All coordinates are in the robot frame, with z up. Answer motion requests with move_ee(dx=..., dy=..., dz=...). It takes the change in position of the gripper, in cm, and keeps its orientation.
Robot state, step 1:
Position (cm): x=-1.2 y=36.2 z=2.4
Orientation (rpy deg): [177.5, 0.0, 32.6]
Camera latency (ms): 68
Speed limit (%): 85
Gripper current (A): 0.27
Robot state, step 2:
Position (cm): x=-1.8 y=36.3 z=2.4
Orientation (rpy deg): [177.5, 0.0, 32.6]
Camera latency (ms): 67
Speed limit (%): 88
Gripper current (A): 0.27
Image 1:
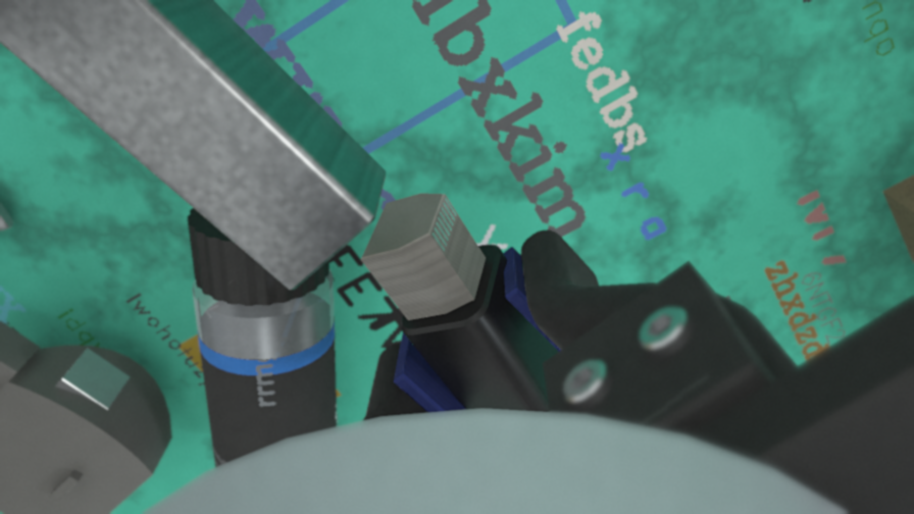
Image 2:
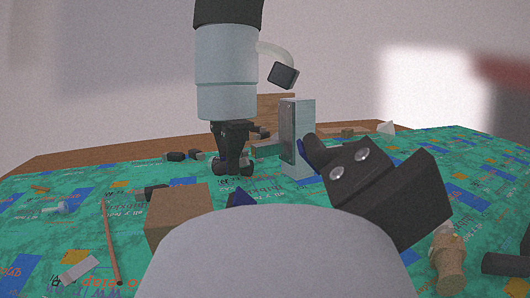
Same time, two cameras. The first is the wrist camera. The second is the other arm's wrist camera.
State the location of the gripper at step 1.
x=-1.2 y=36.2 z=2.4

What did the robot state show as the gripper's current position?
x=-1.8 y=36.3 z=2.4

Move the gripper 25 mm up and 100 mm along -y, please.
move_ee(dx=0.0, dy=-10.0, dz=2.5)
